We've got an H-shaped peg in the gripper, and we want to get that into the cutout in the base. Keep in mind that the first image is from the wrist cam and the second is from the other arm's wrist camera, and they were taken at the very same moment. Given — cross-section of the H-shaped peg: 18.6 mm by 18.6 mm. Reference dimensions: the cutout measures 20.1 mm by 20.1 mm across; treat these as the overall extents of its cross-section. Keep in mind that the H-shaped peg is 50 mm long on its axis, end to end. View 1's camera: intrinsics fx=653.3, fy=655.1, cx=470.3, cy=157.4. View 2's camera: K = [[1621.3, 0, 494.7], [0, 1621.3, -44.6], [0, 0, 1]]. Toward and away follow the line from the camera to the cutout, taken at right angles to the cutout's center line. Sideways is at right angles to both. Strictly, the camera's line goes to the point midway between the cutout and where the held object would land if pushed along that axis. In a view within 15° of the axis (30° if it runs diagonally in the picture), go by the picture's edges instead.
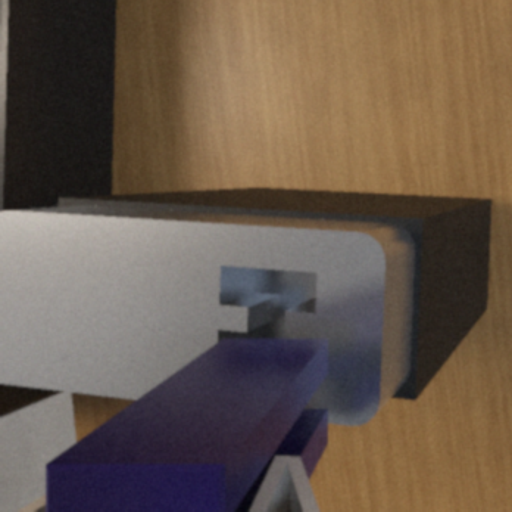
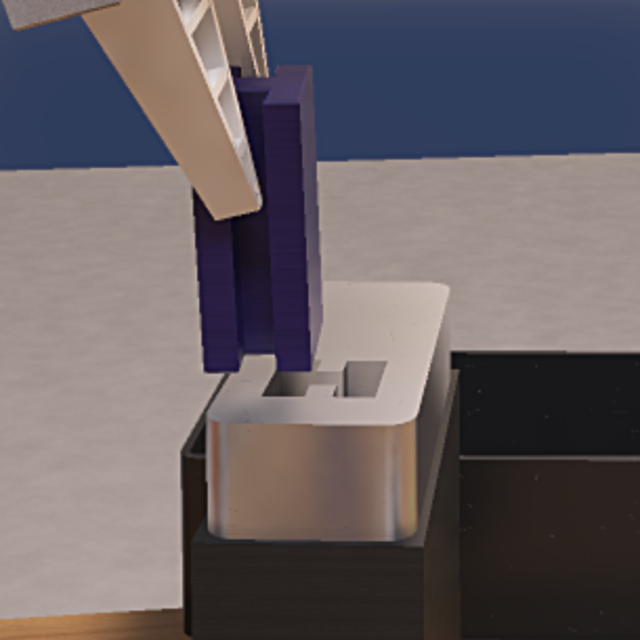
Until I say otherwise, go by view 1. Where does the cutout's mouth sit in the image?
[265, 321]
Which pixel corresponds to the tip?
[276, 389]
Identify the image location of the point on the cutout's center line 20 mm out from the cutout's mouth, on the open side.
[204, 349]
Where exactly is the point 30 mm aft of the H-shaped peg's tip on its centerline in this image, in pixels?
[209, 468]
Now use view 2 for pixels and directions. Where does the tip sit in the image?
[265, 347]
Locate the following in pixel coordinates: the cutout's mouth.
[326, 378]
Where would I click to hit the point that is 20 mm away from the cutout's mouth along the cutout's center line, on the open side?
[325, 269]
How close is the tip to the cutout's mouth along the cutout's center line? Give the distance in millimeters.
7.6 mm
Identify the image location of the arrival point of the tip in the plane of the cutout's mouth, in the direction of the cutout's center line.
[265, 389]
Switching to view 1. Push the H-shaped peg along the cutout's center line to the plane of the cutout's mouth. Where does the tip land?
[295, 376]
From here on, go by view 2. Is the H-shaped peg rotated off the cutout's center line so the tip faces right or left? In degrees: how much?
right, 2°
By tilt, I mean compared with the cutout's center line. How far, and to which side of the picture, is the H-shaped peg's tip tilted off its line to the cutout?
2° to the right
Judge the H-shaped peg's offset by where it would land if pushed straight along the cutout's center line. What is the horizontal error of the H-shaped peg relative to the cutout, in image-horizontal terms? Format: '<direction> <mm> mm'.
left 10.8 mm
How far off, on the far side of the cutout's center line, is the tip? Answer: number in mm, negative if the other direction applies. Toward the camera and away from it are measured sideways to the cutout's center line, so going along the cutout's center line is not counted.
-4.9
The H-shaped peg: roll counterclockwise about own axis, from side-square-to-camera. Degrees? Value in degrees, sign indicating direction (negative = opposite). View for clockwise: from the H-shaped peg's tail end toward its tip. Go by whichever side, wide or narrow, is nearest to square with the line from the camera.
-9
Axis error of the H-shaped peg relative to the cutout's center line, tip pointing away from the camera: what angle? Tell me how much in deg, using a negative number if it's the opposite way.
11
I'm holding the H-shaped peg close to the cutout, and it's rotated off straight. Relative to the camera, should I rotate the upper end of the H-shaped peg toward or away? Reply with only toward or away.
away
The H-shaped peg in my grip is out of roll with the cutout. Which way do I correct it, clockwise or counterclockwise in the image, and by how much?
Clockwise, by 2°.
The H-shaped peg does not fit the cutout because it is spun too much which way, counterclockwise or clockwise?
counterclockwise
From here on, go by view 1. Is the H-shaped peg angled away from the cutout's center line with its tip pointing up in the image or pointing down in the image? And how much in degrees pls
up, 6°
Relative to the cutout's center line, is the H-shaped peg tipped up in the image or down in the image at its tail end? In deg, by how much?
down, 6°
